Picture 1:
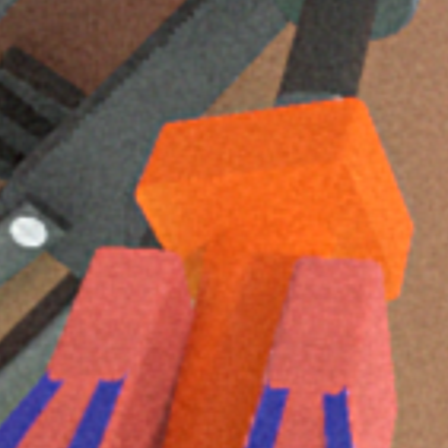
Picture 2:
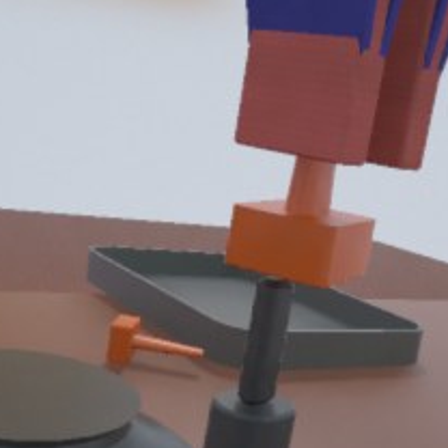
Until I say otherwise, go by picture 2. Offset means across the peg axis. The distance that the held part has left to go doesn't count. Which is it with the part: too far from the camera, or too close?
Too close to the camera, 4 mm.

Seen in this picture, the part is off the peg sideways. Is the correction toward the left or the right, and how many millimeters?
Toward the left, 3 mm

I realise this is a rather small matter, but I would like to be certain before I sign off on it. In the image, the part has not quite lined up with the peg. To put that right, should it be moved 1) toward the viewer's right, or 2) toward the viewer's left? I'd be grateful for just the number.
2

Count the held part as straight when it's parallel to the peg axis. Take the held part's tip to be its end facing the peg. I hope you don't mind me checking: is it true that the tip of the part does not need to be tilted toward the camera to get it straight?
No
